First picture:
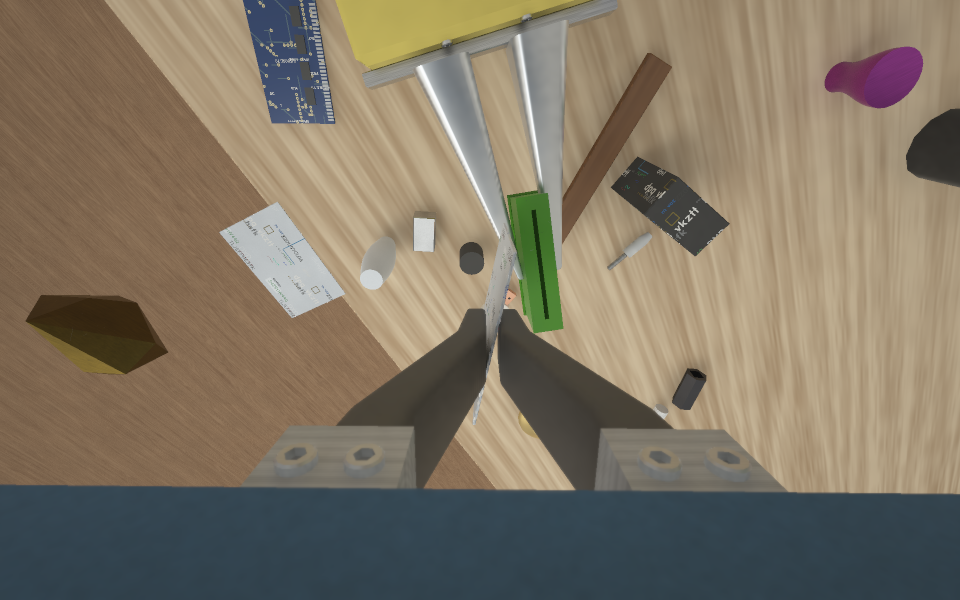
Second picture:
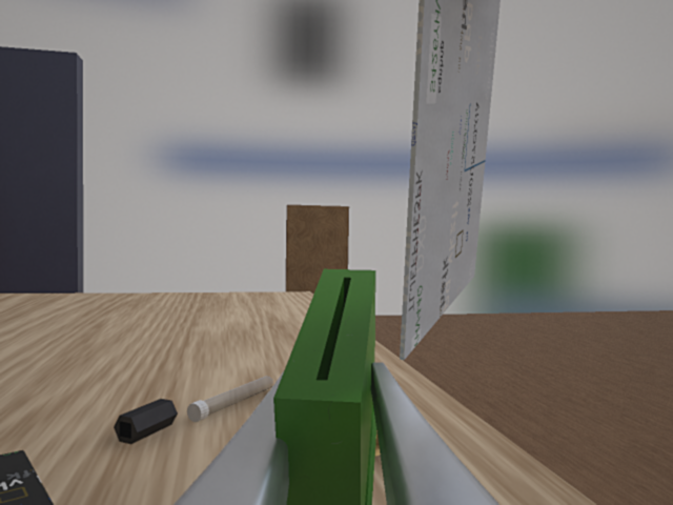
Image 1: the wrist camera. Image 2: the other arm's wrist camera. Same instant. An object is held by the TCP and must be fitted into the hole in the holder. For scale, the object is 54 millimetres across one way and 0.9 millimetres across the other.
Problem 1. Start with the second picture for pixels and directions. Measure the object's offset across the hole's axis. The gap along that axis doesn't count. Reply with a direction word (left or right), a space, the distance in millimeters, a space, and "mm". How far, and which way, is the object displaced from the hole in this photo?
right 25 mm
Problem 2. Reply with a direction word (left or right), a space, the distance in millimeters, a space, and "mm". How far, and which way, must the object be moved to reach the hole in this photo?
left 25 mm
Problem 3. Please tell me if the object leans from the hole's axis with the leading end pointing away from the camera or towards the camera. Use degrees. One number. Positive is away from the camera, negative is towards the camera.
-0.8
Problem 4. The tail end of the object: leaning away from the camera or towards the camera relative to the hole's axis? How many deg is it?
away, 0.8 degrees
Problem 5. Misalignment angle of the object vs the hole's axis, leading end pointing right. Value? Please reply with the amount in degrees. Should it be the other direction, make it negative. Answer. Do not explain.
-1.5
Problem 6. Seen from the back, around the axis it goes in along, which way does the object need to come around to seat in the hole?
Counterclockwise
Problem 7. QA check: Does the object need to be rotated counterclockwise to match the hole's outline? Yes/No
Yes
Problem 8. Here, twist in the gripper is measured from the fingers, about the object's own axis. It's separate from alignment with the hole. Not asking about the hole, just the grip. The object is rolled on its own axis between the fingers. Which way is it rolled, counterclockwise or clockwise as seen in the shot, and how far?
Clockwise, 11.4°
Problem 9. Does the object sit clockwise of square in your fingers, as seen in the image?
Yes
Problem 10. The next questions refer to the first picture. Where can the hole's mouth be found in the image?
(540, 266)
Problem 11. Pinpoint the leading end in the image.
(491, 277)
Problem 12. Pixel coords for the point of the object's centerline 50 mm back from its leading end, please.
(492, 307)
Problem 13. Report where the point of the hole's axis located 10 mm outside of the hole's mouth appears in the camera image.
(543, 270)
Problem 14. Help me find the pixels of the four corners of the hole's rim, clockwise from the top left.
(531, 210), (535, 209), (549, 318), (545, 319)
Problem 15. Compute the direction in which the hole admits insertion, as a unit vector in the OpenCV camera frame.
[0.00, -0.26, 0.97]
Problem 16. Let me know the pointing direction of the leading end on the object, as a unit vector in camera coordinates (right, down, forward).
[0.02, -0.28, 0.96]
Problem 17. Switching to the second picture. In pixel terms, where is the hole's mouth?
(337, 318)
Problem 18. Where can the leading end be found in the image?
(443, 311)
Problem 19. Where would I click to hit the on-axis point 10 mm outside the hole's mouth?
(336, 278)
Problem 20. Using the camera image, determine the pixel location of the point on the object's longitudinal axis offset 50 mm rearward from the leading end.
(461, 84)
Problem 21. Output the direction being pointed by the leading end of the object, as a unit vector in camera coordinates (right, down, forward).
[-0.01, 0.96, 0.29]
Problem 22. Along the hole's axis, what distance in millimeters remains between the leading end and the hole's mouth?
2 mm
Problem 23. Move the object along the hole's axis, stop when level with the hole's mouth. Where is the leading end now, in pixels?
(443, 319)
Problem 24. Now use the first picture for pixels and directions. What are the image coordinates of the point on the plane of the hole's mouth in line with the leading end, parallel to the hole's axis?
(491, 276)
